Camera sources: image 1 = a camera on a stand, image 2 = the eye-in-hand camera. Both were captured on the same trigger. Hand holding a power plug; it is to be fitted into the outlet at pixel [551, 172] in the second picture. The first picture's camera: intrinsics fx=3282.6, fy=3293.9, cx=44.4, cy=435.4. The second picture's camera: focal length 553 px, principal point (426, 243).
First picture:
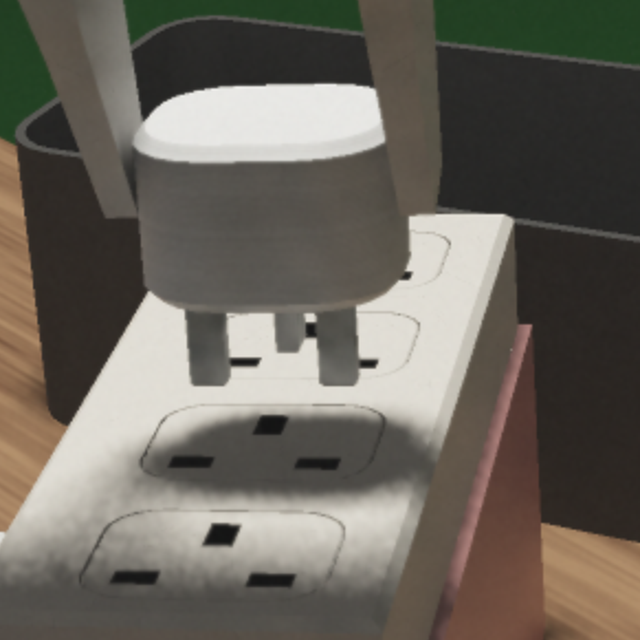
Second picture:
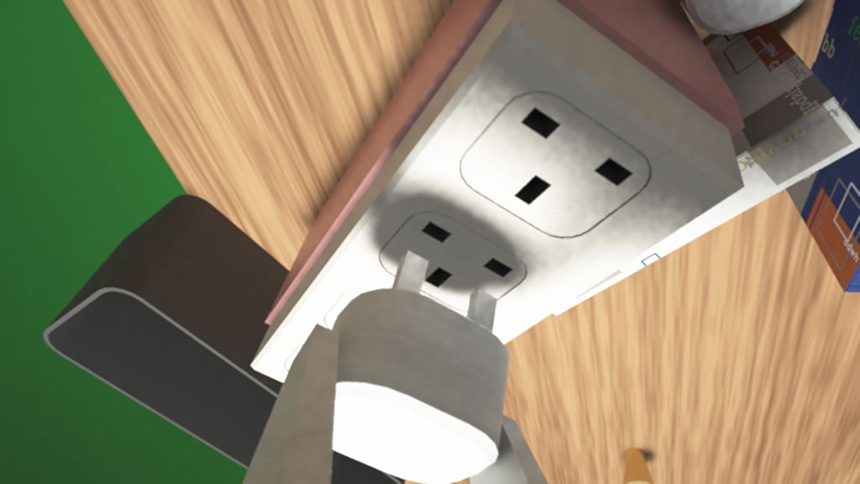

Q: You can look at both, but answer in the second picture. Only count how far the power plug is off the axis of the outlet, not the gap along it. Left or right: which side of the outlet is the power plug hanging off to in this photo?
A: left
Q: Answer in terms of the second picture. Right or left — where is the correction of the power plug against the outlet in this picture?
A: Right
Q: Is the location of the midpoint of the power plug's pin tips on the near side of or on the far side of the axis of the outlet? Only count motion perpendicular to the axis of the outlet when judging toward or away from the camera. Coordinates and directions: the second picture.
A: far side
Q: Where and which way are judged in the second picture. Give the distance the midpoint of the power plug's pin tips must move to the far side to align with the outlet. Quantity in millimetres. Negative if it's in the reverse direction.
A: -36
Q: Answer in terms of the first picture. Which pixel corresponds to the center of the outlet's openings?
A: (213, 553)
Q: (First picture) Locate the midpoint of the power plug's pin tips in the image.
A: (284, 361)
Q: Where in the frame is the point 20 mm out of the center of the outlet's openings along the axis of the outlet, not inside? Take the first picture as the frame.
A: (205, 439)
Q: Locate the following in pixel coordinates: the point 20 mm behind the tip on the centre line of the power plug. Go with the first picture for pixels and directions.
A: (276, 250)
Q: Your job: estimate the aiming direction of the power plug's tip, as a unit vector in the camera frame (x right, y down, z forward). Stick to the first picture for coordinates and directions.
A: [0.09, 0.92, 0.37]
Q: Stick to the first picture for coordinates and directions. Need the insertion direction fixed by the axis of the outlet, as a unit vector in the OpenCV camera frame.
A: [0.08, 0.92, 0.37]
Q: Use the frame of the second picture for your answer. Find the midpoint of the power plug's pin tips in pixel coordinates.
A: (432, 293)
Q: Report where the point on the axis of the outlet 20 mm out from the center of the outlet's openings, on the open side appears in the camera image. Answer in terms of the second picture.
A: (546, 229)
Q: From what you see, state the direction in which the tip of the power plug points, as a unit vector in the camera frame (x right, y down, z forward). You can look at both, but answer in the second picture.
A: [0.20, -0.72, 0.67]
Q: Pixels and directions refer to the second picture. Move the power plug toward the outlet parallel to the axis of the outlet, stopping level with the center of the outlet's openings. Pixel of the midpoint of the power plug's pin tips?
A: (443, 250)
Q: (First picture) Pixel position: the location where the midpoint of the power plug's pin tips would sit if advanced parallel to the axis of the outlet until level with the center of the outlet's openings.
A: (289, 451)
